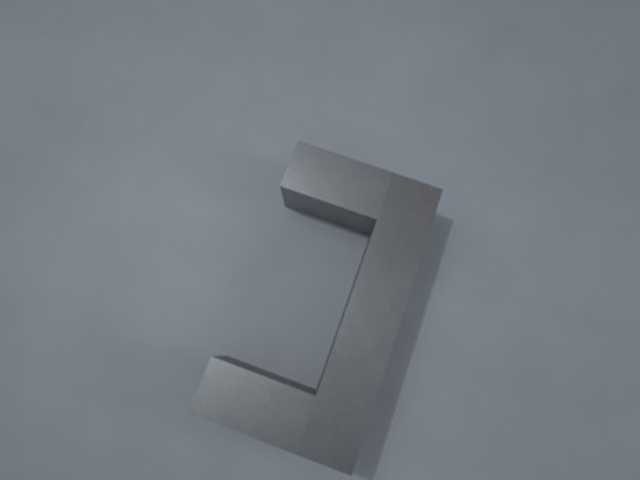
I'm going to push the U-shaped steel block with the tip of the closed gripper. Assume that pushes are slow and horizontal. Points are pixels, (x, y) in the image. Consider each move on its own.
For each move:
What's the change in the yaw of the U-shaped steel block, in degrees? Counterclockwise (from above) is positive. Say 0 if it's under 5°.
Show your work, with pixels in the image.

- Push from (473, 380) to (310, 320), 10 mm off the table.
Center of mass: (339, 305)
Looking along the push, its line passes 9 mm left of the center of mass.
Pushing on the left turns it clockwise.
Answer: -29

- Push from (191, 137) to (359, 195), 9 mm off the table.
Center of mass: (339, 305)
Looking along the push, its line passes 43 mm left of the center of mass.
Pushing on the left turns it clockwise.
Answer: -27

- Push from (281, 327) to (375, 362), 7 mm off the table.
Center of mass: (339, 305)
Looking along the push, its line passes 14 mm right of the center of mass.
Pushing on the right turns it counterclockwise.
Answer: 23
